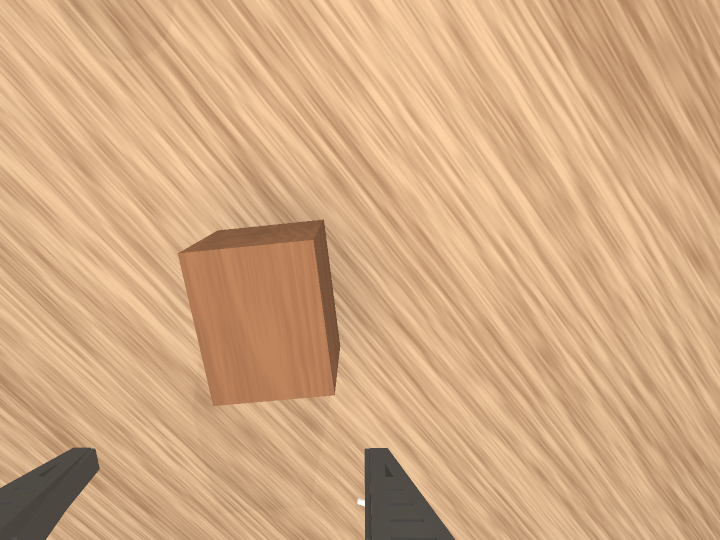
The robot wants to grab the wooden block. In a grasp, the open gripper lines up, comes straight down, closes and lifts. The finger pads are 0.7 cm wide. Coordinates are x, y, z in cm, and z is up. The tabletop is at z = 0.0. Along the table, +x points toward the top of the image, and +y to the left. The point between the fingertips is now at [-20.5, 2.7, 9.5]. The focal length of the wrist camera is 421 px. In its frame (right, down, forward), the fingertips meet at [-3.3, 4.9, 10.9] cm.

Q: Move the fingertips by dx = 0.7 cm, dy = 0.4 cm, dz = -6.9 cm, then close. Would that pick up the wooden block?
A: Yes

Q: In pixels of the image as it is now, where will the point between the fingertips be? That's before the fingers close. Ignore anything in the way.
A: [269, 325]

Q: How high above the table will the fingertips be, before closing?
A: 2.6 cm
